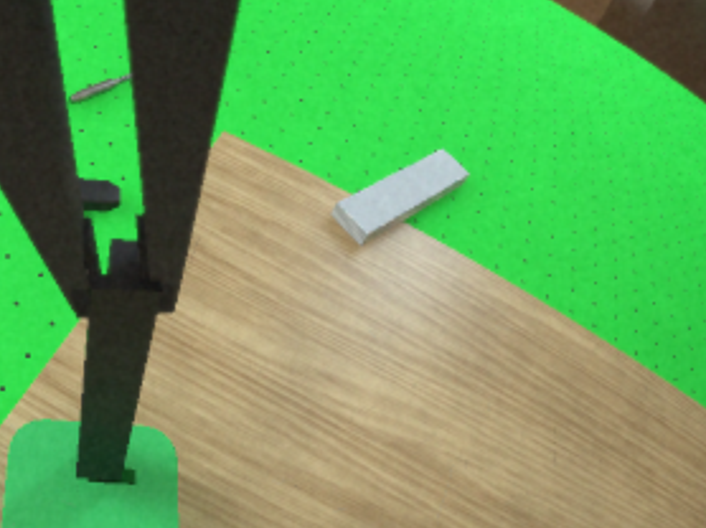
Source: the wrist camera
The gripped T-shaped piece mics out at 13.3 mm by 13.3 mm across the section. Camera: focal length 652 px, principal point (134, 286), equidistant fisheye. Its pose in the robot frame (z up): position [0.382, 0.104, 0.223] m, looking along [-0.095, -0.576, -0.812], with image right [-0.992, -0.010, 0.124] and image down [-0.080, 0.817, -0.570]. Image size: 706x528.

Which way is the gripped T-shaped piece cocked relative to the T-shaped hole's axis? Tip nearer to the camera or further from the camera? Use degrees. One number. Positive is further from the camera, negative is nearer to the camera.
-5
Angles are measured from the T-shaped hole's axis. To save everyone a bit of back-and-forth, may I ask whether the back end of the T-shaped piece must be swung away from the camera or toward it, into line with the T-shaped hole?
Toward
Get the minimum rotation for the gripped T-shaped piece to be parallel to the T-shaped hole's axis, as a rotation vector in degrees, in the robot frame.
[-5, -1, 0]
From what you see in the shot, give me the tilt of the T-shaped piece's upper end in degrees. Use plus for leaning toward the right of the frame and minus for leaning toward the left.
-2°
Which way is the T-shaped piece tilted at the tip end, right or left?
Right
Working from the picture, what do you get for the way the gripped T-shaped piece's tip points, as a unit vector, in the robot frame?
[-0.02, 0.09, -1.00]
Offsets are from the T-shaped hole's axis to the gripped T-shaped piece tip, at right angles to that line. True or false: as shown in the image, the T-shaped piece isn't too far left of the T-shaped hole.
False
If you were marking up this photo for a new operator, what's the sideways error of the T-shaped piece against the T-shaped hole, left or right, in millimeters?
Left, 4.3 mm
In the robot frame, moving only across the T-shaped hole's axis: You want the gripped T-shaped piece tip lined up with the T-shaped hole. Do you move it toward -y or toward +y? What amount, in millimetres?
-y, 1.2 mm
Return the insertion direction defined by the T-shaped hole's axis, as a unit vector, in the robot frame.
[0.00, 0.00, -1.00]
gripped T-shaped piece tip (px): (98, 459)
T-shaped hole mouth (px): (112, 461)
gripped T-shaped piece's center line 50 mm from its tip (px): (110, 370)
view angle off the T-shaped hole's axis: 20 degrees
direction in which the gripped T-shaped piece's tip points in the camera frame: [-0.11, 0.64, 0.76]
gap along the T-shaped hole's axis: 4.5 mm
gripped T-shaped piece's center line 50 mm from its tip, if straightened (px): (114, 387)
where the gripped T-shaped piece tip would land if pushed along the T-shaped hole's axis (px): (97, 464)
